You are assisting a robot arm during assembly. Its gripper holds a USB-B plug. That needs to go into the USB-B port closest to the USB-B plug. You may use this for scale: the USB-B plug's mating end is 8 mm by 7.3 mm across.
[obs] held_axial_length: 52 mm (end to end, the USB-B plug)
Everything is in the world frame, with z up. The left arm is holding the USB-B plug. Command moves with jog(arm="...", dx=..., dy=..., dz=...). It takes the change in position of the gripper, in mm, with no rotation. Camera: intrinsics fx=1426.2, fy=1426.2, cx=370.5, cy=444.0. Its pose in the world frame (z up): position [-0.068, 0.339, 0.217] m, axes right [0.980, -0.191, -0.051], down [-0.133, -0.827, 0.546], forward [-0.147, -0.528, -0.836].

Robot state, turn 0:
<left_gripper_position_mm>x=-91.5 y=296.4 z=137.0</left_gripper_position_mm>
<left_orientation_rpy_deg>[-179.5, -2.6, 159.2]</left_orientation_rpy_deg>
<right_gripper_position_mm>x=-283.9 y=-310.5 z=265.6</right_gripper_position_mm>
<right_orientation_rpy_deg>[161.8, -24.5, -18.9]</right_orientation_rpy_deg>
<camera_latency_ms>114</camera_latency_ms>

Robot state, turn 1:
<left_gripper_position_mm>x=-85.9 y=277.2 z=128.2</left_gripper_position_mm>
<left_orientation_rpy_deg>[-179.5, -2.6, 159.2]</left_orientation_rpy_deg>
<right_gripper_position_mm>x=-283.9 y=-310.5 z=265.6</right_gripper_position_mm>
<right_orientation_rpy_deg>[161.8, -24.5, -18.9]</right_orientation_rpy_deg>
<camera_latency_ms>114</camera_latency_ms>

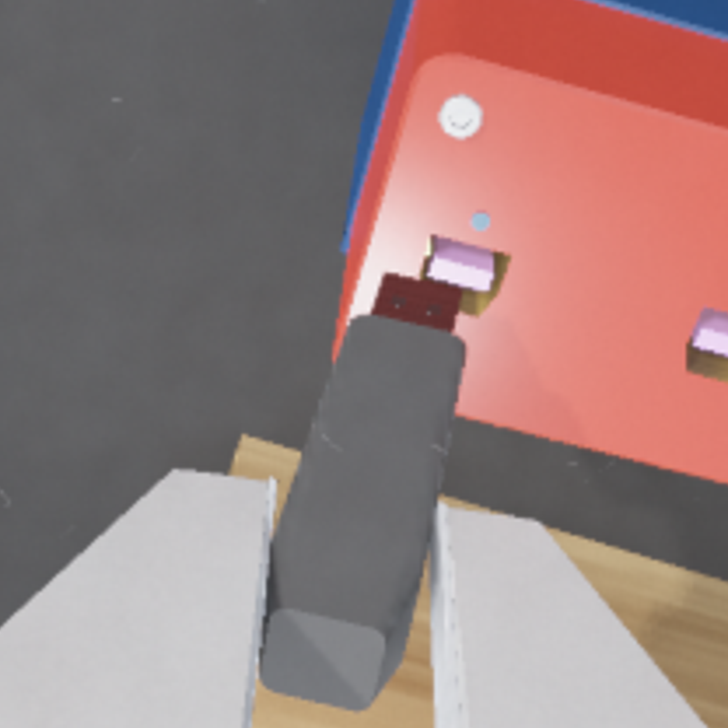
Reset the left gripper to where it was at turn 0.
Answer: jog(arm="left", dx=-5.6, dy=19.2, dz=8.8)
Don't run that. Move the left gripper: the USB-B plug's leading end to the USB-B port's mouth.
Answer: jog(arm="left", dx=4.2, dy=-1.6, dz=-9.0)
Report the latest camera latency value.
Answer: 114 ms
